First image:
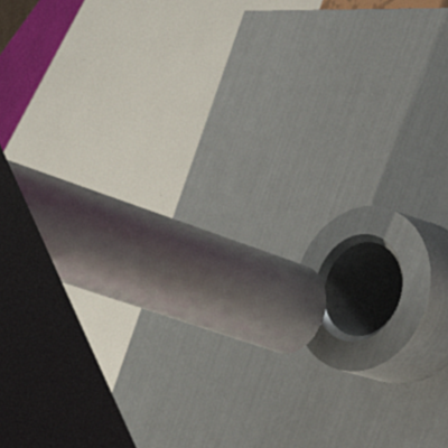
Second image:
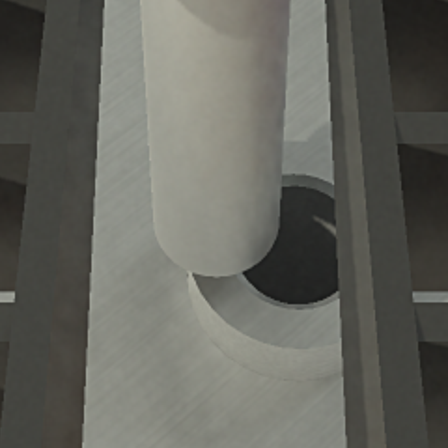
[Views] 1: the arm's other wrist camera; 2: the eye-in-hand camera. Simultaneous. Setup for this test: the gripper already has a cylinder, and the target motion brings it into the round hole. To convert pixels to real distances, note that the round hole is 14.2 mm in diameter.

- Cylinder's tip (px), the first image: [295, 310]
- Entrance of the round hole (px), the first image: [356, 287]
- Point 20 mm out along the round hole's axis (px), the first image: [246, 254]
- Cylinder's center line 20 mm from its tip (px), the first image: [186, 273]
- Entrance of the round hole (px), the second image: [296, 239]
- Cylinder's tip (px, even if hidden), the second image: [216, 221]
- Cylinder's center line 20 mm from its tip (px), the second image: [216, 120]
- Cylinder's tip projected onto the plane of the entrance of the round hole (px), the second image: [216, 235]
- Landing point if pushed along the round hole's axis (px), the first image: [312, 314]
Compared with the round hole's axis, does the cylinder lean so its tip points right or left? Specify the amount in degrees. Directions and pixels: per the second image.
0°
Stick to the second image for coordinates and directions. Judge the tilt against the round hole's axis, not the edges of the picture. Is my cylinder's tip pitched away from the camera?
No.
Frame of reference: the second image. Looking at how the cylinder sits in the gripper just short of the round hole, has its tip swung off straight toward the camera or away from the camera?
Its tip has swung 3° toward the camera.
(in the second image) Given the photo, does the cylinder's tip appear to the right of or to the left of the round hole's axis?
Left
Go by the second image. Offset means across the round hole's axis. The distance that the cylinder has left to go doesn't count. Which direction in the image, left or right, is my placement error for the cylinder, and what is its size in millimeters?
Left, 9.1 mm
